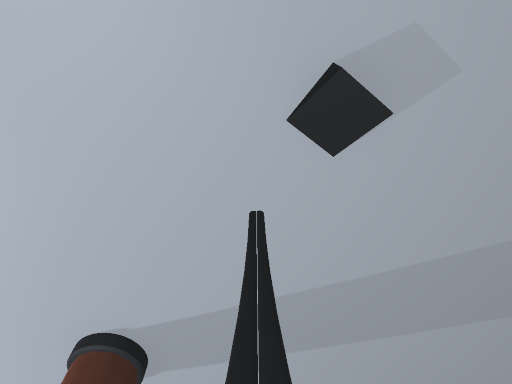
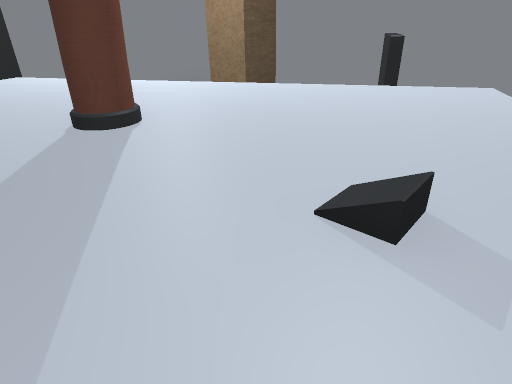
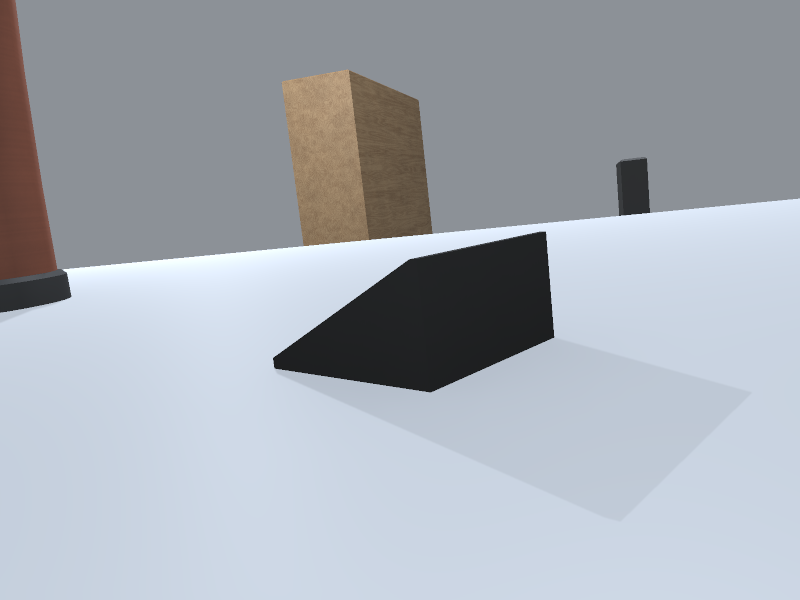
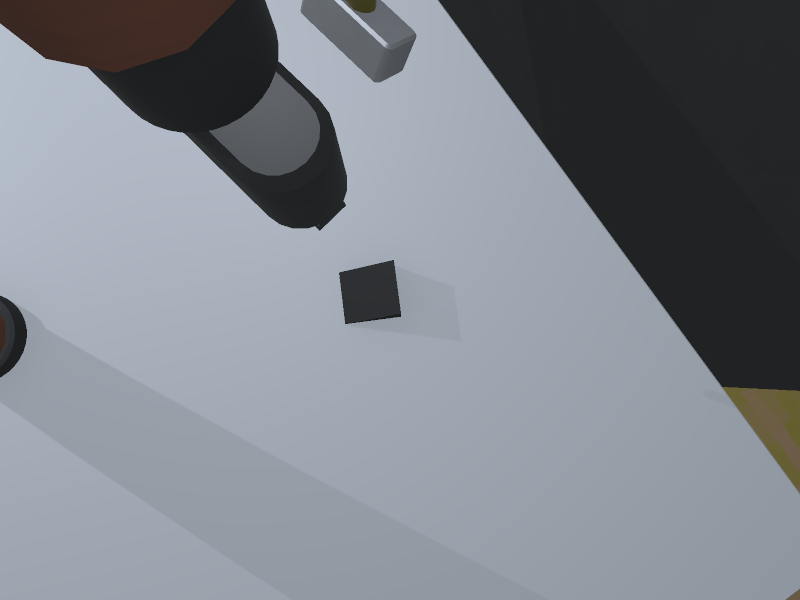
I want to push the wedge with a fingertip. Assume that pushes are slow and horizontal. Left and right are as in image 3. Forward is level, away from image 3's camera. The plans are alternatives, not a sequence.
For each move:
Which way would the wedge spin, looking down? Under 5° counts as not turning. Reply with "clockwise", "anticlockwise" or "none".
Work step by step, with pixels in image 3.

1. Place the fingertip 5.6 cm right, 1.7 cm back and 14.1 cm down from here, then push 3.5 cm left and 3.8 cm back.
Center of mass: [431, 318]
Path: [574, 265] to [485, 293]
Looking along the push, its line passes 0.3 cm left of the center of mass.
That leaves almost no lever to turn it.
Answer: none

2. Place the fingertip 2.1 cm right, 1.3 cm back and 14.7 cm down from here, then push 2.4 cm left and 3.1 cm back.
Center of mass: [431, 318]
Path: [474, 295] to [406, 318]
Looking along the push, its line passes 2.0 cm right of the center of mass.
Pushing on the right turns it counterclockwise.
Answer: anticlockwise

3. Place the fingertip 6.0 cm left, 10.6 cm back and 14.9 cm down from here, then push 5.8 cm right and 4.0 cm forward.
Center of mass: [431, 318]
Path: [135, 408] to [407, 338]
Looking along the push, its line passes 0.5 cm left of the center of mass.
Pushing on the left turns it clockwise.
Answer: clockwise
